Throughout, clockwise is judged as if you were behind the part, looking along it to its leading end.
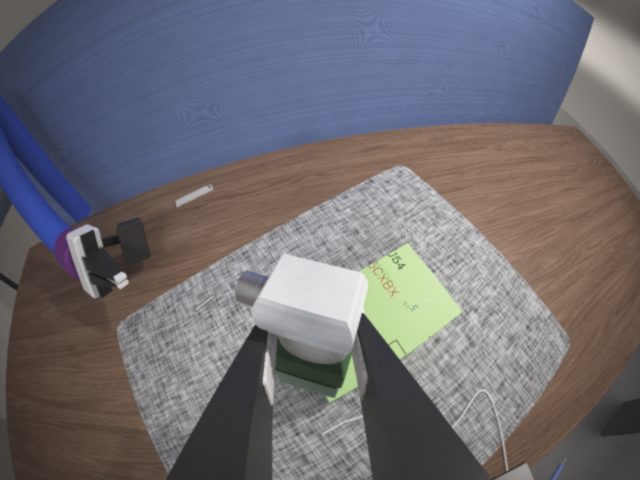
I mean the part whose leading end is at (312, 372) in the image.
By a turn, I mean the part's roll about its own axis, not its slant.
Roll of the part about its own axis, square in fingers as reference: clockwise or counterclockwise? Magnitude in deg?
Clockwise, 21°
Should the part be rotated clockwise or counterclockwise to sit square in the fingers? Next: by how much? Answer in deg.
Counterclockwise, 21°
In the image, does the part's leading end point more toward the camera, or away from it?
Away
